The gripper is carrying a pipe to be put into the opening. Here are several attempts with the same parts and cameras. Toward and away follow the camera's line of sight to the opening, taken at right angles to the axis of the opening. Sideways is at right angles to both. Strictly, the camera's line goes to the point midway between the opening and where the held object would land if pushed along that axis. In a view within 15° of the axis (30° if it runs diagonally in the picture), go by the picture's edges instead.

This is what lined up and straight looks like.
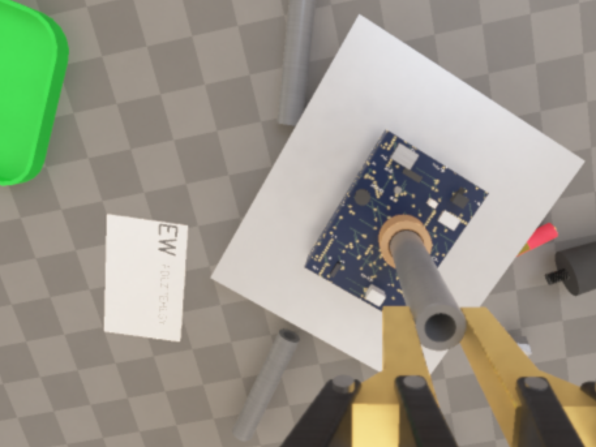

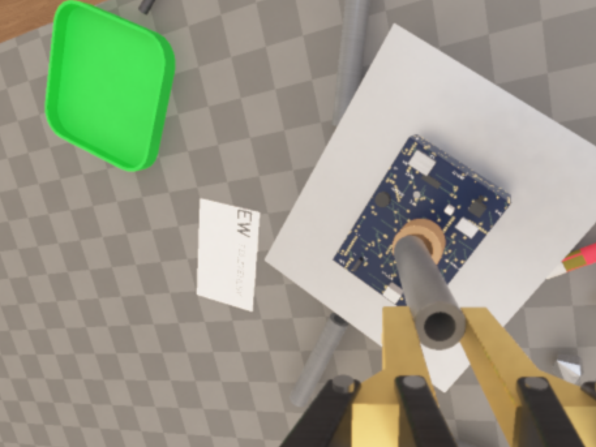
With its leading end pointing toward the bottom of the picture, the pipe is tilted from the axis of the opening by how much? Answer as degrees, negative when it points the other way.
+4
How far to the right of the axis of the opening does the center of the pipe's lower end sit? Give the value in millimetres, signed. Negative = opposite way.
-1.7
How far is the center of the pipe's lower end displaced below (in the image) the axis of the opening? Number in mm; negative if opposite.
-1.9
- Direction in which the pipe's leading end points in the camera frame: [0.03, -0.20, 0.98]

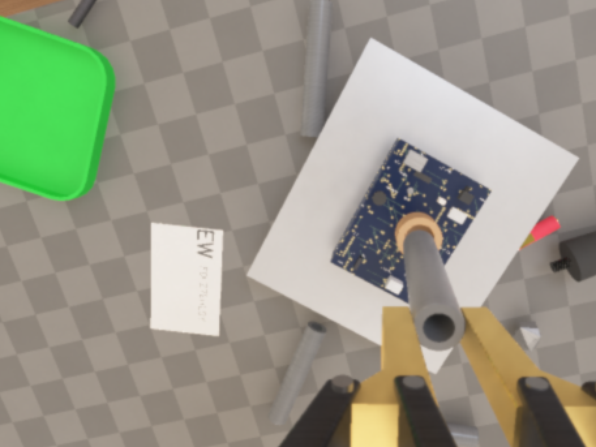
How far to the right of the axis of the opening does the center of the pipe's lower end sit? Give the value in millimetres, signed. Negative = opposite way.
-1.6
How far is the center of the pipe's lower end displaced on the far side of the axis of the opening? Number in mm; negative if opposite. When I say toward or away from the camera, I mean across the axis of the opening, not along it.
-6.1
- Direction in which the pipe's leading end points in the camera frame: [0.09, -0.23, 0.97]

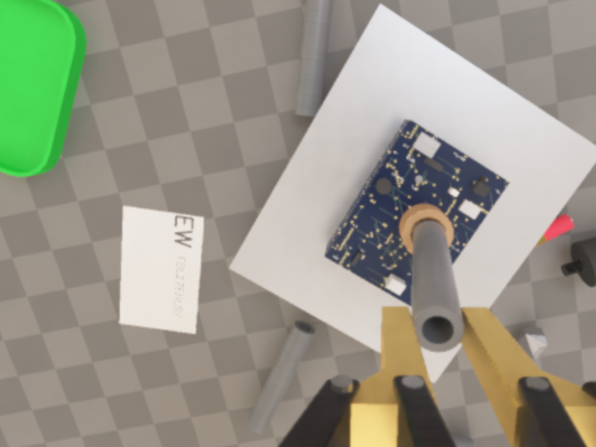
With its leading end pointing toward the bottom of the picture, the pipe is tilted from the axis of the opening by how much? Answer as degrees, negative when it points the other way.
-4
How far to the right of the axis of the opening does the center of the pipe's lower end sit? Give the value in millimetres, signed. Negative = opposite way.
+0.1
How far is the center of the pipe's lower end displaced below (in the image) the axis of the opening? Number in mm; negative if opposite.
-0.1
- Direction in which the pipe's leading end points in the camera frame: [0.15, -0.29, 0.95]

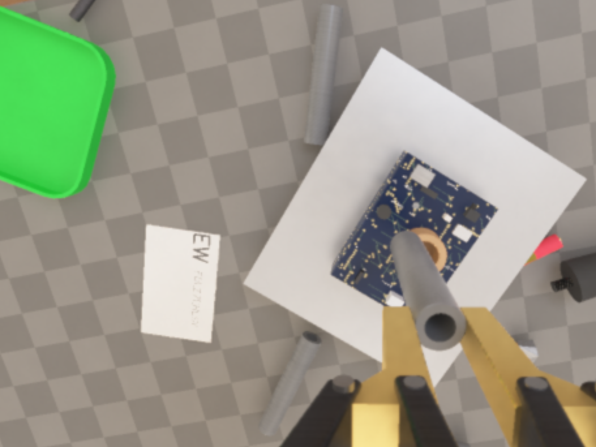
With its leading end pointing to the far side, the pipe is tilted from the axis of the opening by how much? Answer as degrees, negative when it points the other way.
-1
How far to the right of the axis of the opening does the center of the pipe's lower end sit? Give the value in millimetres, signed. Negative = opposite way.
-6.1
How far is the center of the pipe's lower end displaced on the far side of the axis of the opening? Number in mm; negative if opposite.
-15.6
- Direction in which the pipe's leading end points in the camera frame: [0.01, -0.23, 0.97]

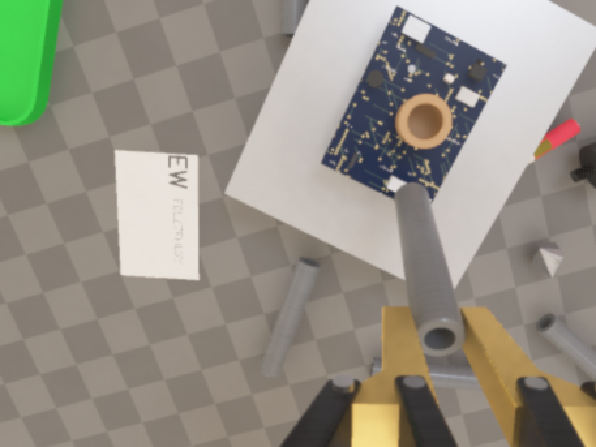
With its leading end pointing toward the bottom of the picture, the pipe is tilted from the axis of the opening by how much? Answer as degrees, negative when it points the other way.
-20
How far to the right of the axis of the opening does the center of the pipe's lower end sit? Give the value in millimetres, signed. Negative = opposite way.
-6.6
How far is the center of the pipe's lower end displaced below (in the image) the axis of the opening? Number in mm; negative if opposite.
+34.1
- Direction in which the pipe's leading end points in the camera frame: [0.02, -0.53, 0.85]

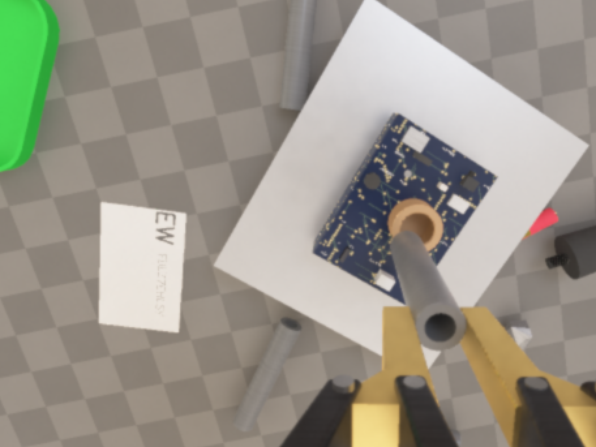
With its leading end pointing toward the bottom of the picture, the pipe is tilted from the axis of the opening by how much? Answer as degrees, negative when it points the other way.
+1
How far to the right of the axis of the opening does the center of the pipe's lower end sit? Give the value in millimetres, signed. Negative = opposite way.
-5.4
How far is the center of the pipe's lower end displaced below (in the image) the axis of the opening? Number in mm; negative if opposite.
+7.9
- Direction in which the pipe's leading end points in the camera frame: [0.01, -0.23, 0.97]

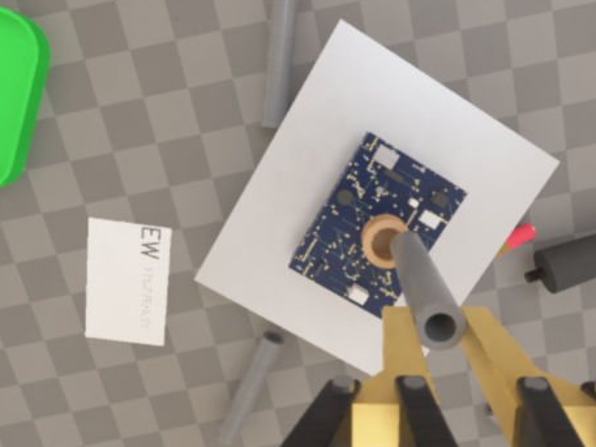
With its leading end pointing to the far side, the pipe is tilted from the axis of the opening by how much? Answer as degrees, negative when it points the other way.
0
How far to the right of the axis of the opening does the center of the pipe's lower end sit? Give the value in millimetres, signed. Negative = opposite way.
+7.4
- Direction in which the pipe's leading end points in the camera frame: [0.01, -0.23, 0.97]
